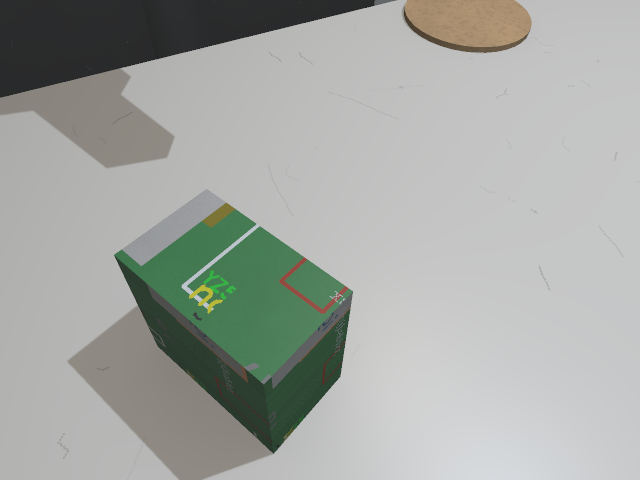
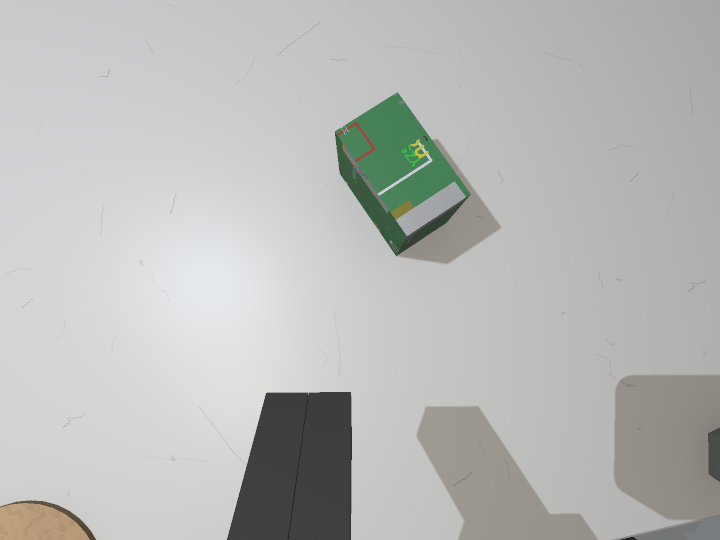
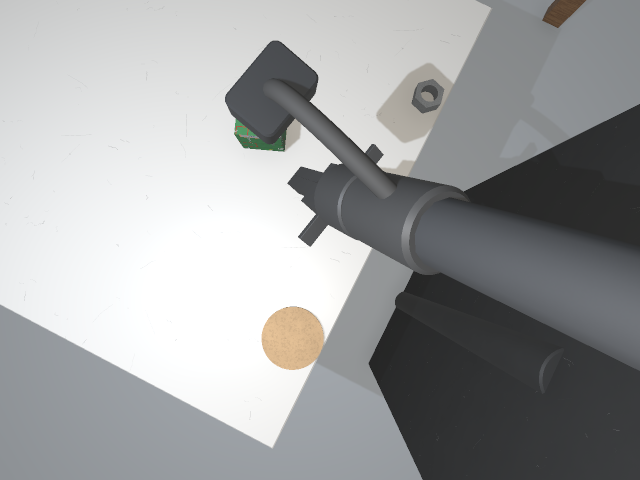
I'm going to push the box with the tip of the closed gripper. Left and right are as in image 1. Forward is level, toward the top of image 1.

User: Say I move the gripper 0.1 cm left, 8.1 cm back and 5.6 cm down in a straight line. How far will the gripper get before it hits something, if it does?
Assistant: All the way
